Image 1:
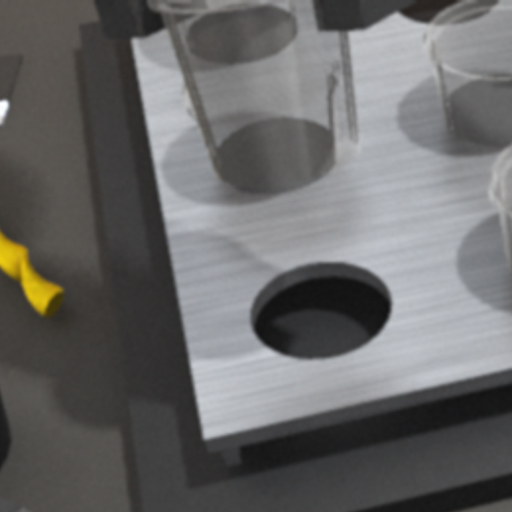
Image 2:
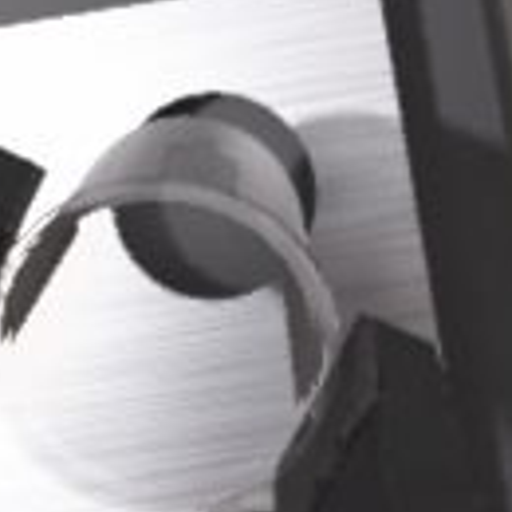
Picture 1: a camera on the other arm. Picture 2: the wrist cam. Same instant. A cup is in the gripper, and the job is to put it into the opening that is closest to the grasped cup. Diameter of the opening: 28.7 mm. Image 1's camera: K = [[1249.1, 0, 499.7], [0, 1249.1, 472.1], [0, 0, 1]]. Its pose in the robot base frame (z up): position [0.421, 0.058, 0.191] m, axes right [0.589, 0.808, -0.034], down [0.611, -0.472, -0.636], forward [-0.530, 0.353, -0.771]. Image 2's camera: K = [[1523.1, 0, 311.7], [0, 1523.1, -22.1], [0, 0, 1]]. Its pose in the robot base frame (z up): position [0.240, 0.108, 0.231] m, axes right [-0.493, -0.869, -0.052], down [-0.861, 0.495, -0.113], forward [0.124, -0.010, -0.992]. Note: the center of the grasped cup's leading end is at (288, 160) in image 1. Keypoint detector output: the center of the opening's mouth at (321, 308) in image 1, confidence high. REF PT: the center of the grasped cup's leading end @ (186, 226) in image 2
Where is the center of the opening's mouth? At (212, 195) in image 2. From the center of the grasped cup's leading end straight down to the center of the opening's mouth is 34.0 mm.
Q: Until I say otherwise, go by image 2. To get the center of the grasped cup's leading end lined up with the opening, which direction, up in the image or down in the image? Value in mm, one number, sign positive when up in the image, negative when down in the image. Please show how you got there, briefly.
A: Leading end at (186, 226), opening at (212, 195)
Gap along the axis ≈ 34.0 mm
Pushed straight in, it lands at (219, 214)
Its miss has a component of 19.3 px down in the image
Scale that way ≈ 7.36 px/mm
Offset = 19.3 / 7.36 = 2.6 mm
So: 2.6
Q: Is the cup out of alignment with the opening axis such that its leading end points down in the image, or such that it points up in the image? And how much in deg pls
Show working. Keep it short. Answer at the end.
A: Leading end at (186, 226)
30 mm back along its center line: (161, 345)
If it were straight, that would be at (144, 242)
The difference has a component of 104.6 px down in the image
At about 10.64 px/mm, that's 104.6 / 10.64 = 9.8 mm
Its back end leans asin(9.8 / 30) = 19° that way, so its leading end points up in the image
So: 19° up
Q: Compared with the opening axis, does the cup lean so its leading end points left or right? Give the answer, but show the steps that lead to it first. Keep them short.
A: Leading end at (186, 226)
30 mm back along its center line: (161, 345)
If it were straight, that would be at (144, 242)
The difference has a component of 15.4 px right
At about 10.39 px/mm, that's 15.4 / 10.39 = 1.5 mm
Its back end leans asin(1.5 / 30) = 3° that way, so its leading end points left
So: Left
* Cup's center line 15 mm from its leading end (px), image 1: (270, 76)
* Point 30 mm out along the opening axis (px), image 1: (297, 187)
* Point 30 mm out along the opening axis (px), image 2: (182, 202)
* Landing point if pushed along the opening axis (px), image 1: (315, 300)
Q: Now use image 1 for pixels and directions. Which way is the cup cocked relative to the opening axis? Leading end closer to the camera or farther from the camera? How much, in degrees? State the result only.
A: 19° closer
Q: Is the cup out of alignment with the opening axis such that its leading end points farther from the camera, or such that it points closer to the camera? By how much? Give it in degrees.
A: 19° closer
